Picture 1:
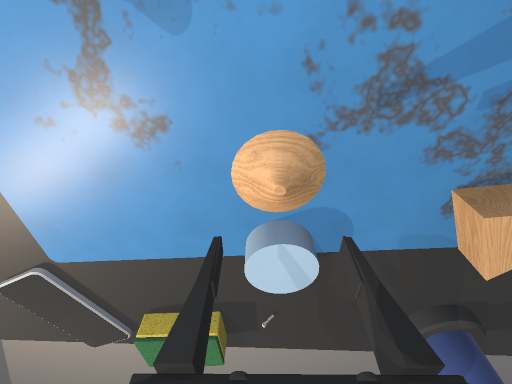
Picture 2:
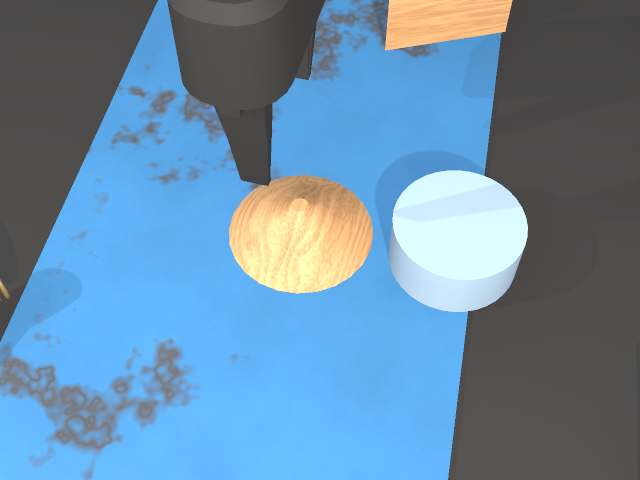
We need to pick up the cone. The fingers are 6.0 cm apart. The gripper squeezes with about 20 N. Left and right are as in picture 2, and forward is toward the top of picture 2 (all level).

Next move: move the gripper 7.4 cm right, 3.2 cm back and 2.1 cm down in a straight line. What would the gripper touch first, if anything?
Nothing
